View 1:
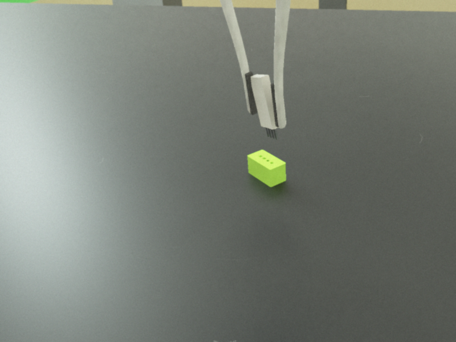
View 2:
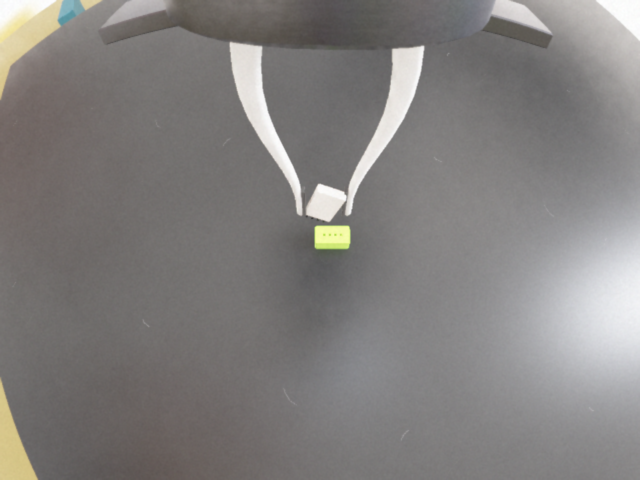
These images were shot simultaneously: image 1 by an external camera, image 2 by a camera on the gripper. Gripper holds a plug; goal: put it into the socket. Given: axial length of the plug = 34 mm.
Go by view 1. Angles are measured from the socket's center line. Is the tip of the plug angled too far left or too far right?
Too far right
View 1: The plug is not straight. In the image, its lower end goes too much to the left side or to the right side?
right
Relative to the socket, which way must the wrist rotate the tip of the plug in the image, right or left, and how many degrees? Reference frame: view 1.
Left, 11 degrees
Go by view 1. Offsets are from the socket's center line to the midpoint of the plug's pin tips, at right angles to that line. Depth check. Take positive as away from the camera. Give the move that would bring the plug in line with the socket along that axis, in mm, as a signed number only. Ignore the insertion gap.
+10.7
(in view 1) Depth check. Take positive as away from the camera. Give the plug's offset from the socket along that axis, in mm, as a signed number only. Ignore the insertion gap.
-10.7
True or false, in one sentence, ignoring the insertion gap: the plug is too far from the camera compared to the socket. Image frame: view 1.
False, it is not too far from the camera.
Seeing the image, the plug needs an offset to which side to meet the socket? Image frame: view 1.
The left
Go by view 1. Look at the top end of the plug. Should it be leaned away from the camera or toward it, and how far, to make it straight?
Toward the camera, 12 degrees
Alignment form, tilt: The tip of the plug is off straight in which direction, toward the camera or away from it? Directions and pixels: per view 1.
The tip is off straight by 12° toward the camera.
